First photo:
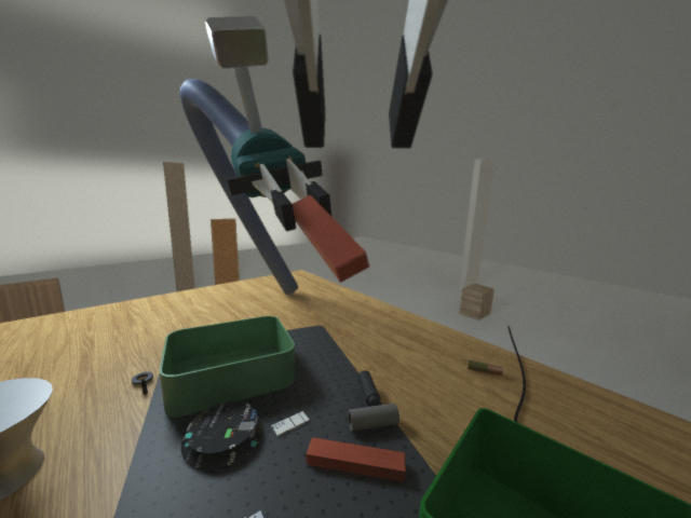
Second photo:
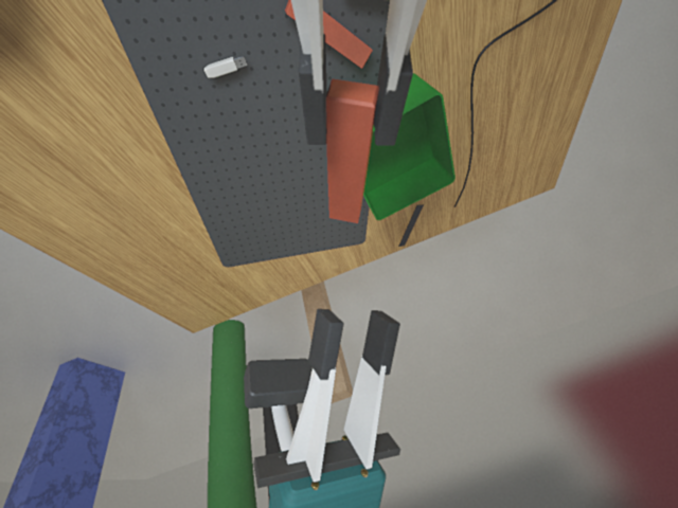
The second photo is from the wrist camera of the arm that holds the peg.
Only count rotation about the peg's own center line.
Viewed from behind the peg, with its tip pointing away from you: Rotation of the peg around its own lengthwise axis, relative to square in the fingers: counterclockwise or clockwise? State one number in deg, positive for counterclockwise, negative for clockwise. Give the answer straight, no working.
-12

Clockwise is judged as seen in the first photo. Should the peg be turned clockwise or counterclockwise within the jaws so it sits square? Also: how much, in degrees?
12° clockwise

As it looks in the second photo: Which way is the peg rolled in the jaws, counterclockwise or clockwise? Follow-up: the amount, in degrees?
12° clockwise
